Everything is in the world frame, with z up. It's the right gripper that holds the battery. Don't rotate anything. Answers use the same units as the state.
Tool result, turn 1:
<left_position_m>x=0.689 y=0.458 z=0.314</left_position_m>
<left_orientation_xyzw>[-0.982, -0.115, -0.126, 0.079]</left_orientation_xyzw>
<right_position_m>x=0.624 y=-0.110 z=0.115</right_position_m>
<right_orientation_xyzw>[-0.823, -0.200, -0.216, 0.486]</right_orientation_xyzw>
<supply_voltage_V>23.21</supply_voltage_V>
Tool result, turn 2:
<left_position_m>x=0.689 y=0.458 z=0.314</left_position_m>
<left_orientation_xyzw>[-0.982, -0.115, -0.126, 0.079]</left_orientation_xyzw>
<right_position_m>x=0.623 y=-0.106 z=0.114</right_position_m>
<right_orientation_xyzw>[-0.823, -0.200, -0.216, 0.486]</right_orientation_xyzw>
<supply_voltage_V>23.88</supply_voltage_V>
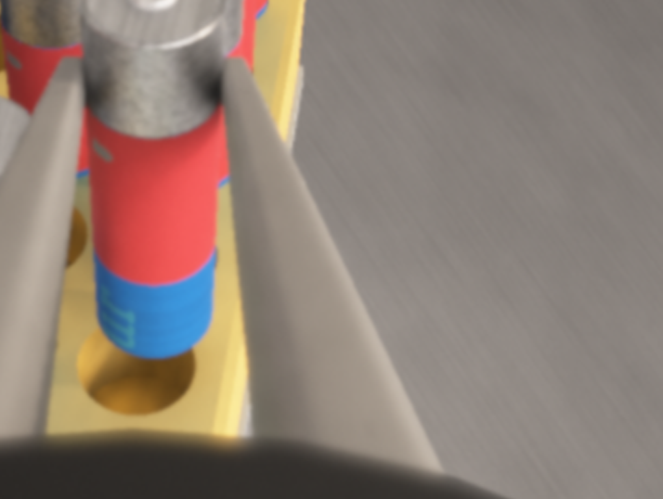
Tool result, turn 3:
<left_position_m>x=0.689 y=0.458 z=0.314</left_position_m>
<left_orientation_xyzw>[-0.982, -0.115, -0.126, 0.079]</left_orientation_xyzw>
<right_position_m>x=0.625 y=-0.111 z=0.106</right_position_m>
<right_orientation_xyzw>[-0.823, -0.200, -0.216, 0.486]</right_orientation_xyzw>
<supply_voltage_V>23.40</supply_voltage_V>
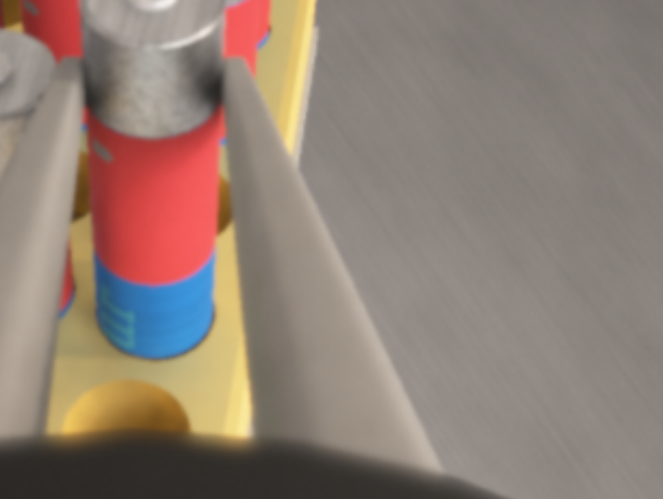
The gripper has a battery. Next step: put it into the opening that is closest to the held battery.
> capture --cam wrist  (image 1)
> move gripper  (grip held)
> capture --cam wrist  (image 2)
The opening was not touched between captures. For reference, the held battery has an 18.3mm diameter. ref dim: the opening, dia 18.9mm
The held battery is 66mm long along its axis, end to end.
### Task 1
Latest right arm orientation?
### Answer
[-0.823, -0.200, -0.216, 0.486]
